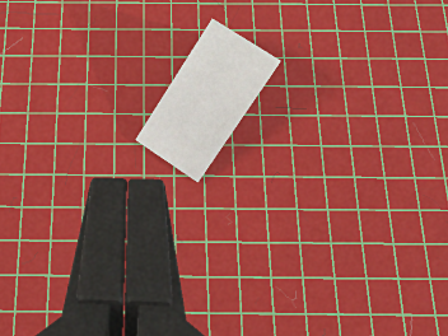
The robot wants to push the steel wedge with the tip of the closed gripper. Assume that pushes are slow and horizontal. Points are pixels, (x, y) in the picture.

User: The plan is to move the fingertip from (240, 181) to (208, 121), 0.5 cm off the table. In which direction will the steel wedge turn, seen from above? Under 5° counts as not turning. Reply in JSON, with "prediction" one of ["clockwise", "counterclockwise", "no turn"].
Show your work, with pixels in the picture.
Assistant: In the picture, it goes mostly up.
The center of mass is at (212, 87).
The push's line passes left of the center of mass.
Pushing up, left of the center of mass, turns it clockwise.
Answer: {"prediction": "clockwise"}
